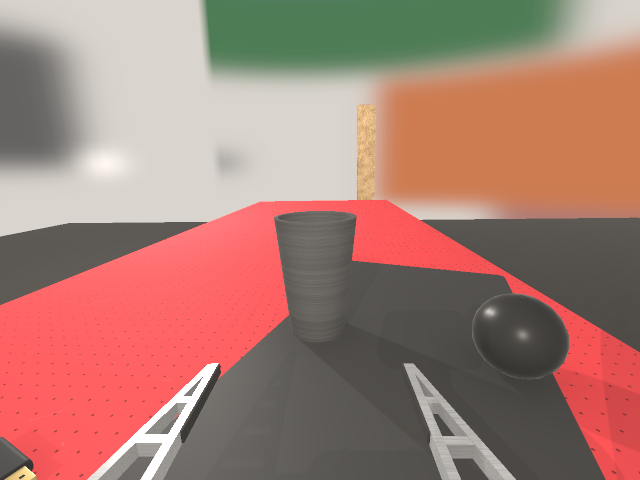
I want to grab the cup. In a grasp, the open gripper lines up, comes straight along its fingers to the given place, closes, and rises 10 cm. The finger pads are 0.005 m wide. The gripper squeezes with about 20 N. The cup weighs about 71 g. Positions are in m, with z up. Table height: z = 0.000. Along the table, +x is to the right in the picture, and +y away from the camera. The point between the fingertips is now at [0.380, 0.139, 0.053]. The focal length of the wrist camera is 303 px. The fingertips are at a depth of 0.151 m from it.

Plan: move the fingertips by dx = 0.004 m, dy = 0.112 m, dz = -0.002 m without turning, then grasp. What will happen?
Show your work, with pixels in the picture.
Open fingertips: [266, 287] and [371, 286]
Their height above the table: 0.051 m
Way in: clear.
The fingers overlap it by 0.007 m from their tips.
They only catch its edge, so the first finger pushes it aside.
Answer: A finger catches its edge, and pushes it aside.

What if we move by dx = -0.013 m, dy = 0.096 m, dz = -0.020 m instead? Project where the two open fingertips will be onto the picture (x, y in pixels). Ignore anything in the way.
[244, 315] and [353, 315]

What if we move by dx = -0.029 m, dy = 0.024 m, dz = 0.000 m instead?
[184, 342] and [339, 342]
